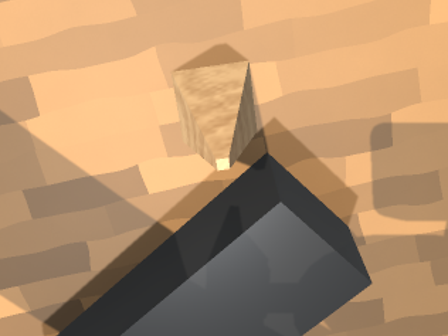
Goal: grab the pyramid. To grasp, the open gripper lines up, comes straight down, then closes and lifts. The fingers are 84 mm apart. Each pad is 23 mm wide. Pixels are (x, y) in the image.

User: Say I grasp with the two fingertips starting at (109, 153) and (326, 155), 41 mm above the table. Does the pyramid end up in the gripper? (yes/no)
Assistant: yes
